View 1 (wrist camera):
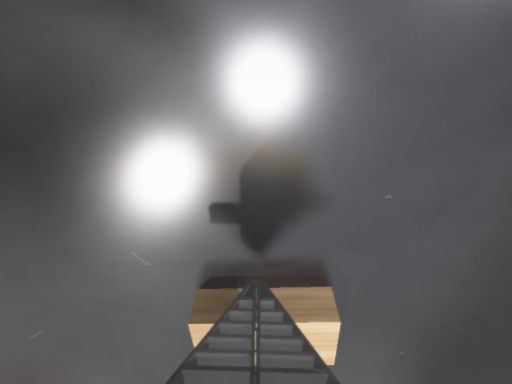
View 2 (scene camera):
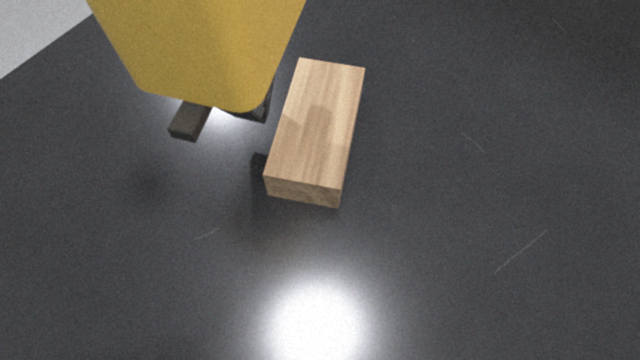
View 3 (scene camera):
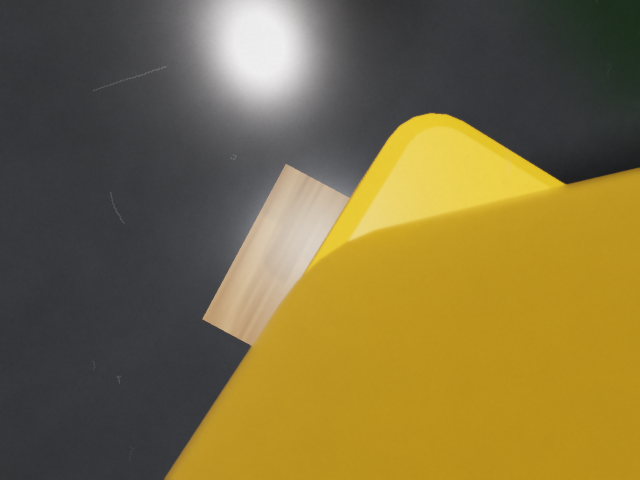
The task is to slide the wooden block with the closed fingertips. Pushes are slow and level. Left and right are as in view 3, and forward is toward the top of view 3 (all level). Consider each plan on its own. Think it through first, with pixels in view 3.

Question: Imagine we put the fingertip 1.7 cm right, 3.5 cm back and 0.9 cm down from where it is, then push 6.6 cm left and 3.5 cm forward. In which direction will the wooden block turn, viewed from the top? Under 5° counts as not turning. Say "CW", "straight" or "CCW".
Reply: Center of mass: (284, 260)
Path: (389, 363) to (251, 289)
Looking along the push, its line passes 2.0 cm left of the center of mass.
Pushing on the left turns it clockwise.
Answer: CW

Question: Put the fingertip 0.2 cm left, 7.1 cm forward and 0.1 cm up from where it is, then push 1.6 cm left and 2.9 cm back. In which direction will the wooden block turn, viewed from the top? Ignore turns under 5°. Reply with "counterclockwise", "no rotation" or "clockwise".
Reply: Center of mass: (284, 260)
Path: (350, 135) to (316, 199)
The line of the push goes through the center of mass.
That leaves almost no lever to turn it.
Answer: no rotation

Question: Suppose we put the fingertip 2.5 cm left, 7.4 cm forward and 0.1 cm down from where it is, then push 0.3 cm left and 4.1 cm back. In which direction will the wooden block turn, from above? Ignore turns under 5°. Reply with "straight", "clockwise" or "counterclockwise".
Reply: Center of mass: (284, 260)
Path: (301, 131) to (295, 222)
Looking along the push, its line passes 0.4 cm left of the center of mass.
That leaves almost no lever to turn it.
Answer: straight

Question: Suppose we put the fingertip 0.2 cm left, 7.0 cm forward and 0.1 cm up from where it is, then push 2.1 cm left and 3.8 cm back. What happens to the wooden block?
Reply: Center of mass: (284, 260)
Path: (350, 138) to (304, 223)
The line of the push goes through the center of mass.
That leaves almost no lever to turn it.
Answer: It slides along with almost no turn.

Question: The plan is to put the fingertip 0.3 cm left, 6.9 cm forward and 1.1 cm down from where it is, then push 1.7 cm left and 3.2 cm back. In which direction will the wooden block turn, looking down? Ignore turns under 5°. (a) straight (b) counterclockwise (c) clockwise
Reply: Center of mass: (284, 260)
Path: (346, 147) to (310, 212)
The line of the push goes through the center of mass.
That leaves almost no lever to turn it.
Answer: a
